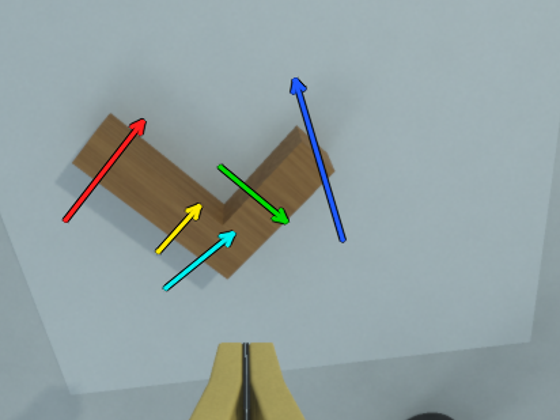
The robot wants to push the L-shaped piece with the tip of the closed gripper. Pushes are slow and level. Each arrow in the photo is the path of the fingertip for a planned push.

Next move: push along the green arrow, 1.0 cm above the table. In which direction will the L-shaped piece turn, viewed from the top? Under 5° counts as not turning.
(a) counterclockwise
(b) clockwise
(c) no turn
b
